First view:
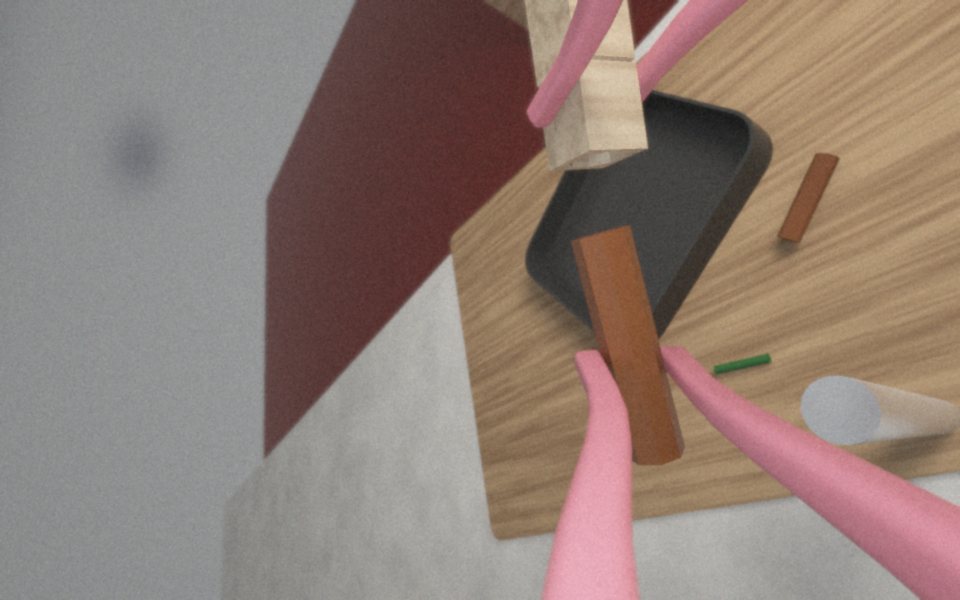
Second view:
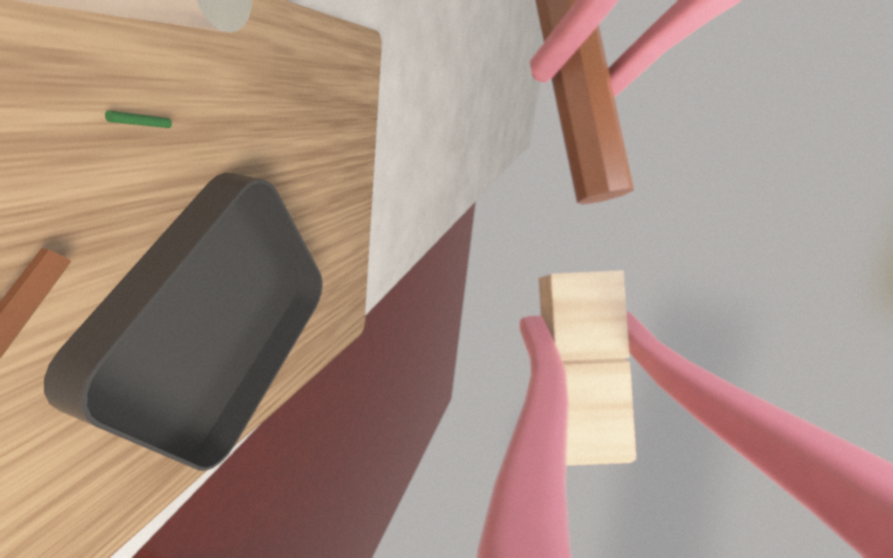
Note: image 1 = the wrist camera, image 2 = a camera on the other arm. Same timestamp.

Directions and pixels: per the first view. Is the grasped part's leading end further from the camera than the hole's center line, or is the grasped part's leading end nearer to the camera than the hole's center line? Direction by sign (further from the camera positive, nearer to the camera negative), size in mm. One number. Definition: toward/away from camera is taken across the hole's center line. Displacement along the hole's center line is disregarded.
-7.8

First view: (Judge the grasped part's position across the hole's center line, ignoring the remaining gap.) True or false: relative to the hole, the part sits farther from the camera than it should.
False

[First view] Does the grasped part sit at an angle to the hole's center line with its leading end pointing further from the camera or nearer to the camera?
nearer

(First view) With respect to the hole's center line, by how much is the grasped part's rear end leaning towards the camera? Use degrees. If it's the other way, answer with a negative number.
-5

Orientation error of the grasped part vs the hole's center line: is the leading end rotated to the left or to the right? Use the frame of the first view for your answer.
left

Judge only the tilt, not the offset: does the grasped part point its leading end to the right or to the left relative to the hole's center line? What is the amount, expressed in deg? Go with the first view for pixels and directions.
left, 6°

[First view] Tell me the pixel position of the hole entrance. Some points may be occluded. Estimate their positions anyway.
[596, 160]

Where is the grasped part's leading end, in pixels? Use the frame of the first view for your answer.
[599, 233]

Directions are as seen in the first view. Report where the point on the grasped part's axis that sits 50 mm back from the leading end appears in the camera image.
[653, 441]

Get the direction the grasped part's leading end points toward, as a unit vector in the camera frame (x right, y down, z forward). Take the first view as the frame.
[-0.27, -0.96, -0.09]

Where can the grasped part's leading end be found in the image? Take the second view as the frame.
[605, 196]

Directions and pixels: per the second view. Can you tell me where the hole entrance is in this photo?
[577, 274]

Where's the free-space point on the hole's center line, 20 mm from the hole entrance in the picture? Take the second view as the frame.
[572, 193]

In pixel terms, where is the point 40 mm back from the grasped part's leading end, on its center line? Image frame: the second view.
[571, 35]

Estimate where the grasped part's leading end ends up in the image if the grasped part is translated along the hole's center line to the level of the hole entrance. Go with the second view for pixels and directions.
[610, 271]

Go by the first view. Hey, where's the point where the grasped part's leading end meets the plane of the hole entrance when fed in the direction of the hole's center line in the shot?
[588, 154]

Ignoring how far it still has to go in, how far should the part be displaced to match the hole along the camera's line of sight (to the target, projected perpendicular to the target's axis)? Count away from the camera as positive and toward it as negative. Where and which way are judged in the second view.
+3.0 mm

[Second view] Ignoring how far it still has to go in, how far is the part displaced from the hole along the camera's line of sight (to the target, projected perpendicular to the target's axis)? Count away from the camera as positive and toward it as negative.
-3.0 mm
